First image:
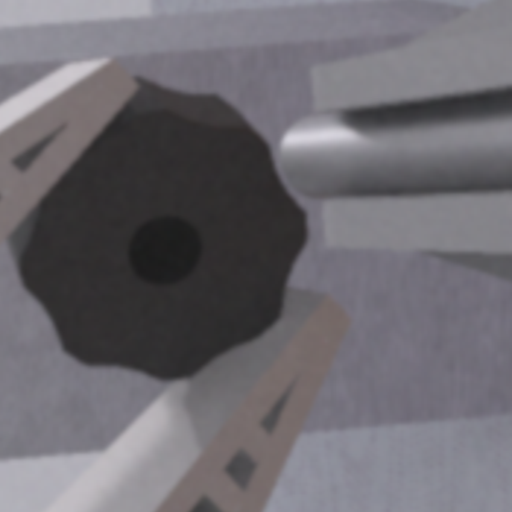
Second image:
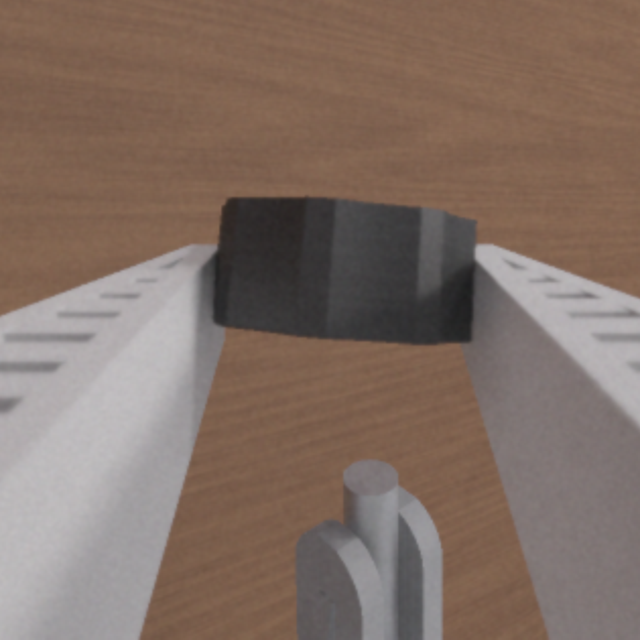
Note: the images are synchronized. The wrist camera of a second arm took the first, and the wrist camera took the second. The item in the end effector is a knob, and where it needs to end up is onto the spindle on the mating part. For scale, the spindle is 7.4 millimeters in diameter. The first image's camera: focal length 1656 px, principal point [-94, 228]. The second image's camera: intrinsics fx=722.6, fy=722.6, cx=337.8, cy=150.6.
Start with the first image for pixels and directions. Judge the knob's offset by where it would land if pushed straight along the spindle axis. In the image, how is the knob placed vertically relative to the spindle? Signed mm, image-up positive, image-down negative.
-8 mm

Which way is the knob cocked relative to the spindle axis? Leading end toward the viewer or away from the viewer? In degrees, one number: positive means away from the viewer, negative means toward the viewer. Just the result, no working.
-13

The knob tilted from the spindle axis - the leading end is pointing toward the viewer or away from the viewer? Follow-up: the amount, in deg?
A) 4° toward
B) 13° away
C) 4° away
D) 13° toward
D

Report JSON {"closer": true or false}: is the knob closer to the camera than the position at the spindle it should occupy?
{"closer": true}

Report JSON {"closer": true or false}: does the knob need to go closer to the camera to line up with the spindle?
{"closer": false}
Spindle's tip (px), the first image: [317, 157]
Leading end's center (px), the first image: [164, 250]
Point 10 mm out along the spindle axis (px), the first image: [262, 162]
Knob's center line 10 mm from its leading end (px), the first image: [145, 218]
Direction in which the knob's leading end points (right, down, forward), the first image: [0.06, 0.34, -0.94]
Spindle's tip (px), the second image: [370, 477]
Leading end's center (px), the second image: [338, 330]
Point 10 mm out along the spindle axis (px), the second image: [370, 409]
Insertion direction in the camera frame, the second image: [0.02, 0.98, 0.21]
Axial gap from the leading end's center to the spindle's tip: 25 mm
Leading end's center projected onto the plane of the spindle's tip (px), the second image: [342, 521]
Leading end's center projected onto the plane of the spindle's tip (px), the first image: [288, 253]

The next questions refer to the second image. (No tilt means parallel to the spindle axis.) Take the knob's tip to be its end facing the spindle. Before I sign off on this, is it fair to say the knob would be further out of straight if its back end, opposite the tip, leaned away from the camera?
Yes

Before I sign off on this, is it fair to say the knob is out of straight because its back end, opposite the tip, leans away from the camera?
Yes

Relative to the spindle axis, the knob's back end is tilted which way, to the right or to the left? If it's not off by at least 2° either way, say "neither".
Right
